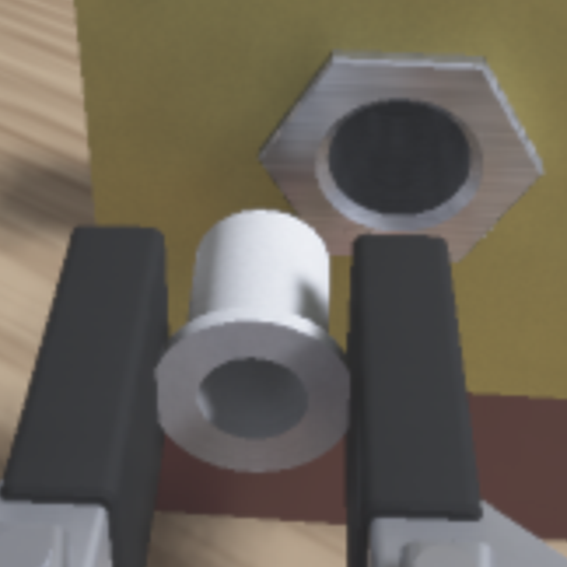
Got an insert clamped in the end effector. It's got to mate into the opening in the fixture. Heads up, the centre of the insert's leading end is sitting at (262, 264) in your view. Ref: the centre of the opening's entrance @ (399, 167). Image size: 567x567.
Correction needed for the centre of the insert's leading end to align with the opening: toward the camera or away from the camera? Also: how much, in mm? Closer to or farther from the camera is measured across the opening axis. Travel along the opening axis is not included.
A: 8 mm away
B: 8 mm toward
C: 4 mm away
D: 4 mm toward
B
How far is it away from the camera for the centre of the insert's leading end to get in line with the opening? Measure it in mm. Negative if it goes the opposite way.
-8
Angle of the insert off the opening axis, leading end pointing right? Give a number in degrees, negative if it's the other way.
-2.2
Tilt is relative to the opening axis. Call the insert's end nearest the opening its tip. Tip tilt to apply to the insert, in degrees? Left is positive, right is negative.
-2.2°
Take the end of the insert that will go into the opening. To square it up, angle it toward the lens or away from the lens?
Toward the lens
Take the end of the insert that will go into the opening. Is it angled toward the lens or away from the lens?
Away from the lens
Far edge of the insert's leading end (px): (260, 316)
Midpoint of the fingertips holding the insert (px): (258, 317)
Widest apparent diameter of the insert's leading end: 133 px
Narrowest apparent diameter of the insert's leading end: 105 px
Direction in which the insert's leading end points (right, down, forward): [0.06, -0.54, 0.84]
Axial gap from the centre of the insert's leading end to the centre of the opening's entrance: 9 mm
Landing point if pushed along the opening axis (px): (268, 214)
